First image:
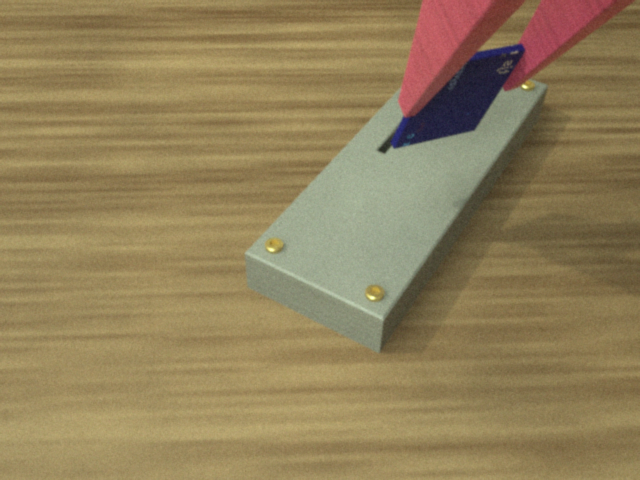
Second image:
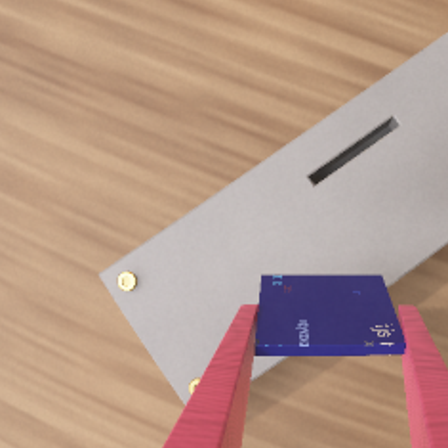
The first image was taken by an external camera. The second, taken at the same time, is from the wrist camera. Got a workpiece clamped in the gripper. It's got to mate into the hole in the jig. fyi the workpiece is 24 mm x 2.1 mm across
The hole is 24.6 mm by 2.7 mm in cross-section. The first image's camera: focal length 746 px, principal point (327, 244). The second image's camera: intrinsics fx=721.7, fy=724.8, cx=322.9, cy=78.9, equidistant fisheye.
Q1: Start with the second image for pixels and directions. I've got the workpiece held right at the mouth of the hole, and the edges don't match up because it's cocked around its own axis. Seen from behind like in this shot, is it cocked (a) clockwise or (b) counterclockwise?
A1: a
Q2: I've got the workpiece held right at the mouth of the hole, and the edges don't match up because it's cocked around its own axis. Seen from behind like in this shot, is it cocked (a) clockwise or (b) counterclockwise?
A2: a
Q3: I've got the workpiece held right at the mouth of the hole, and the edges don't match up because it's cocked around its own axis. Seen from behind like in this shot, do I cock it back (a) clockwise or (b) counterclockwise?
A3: b
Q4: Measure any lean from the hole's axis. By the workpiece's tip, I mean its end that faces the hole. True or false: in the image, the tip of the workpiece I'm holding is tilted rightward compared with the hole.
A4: False
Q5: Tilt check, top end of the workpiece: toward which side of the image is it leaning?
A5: Right
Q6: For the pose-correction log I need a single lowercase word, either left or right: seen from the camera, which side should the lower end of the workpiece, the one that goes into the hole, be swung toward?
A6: right
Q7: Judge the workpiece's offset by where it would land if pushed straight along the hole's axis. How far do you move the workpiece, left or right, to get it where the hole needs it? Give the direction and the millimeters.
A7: 7.6 mm right
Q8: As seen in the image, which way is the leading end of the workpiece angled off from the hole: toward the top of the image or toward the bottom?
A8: top
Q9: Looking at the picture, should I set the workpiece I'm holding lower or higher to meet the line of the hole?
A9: higher
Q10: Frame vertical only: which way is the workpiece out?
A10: Toward the bottom
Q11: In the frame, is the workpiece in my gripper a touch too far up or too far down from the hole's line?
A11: down
